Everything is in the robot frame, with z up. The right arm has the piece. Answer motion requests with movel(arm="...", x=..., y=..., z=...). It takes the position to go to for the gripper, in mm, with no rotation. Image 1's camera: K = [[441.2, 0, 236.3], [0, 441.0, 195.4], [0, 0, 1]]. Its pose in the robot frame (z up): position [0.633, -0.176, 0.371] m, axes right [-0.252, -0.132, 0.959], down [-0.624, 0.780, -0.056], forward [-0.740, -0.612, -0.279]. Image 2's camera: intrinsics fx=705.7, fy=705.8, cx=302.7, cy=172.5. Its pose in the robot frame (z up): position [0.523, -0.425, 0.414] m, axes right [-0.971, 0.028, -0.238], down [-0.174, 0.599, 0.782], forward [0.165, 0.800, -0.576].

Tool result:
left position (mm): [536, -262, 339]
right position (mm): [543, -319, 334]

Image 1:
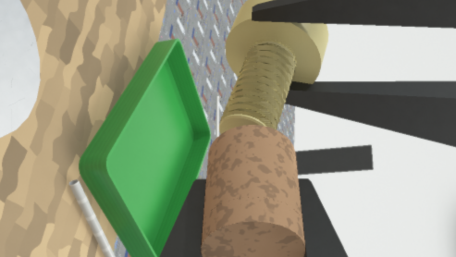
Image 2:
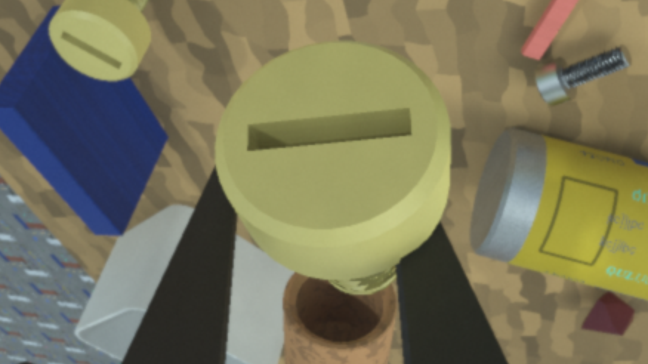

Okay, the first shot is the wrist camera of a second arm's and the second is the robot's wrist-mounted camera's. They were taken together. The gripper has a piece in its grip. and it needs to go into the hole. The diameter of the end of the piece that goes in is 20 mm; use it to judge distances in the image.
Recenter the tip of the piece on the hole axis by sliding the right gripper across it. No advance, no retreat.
movel(arm="right", x=547, y=-319, z=337)
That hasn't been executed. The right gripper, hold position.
movel(arm="right", x=543, y=-319, z=334)
